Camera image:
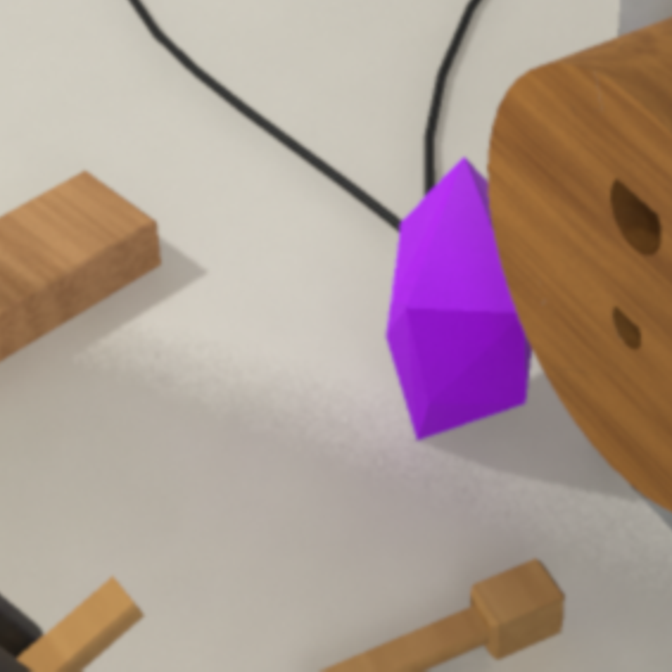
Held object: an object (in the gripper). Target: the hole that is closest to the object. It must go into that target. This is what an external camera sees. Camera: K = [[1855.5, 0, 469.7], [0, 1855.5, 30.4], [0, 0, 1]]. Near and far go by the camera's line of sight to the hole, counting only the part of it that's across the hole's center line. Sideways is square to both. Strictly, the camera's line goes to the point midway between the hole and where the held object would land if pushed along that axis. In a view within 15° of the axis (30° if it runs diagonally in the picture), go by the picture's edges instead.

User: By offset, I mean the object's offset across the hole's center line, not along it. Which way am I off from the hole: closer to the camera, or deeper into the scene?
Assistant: Deeper into the scene.
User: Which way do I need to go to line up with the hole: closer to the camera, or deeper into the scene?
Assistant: Closer to the camera.
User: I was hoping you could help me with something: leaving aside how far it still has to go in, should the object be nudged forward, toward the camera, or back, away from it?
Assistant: forward
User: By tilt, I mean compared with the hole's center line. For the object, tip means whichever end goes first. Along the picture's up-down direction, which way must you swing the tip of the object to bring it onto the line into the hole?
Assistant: Downward
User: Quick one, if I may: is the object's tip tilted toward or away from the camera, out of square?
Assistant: Toward
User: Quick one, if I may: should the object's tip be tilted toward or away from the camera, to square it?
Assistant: Away
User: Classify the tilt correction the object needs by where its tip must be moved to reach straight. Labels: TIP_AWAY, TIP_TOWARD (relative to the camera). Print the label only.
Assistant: TIP_AWAY
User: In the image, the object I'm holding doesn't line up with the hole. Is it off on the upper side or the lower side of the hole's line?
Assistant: lower
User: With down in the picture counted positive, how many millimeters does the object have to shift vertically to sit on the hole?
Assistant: -4.7 mm
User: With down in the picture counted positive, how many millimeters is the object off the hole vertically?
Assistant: 4.7 mm
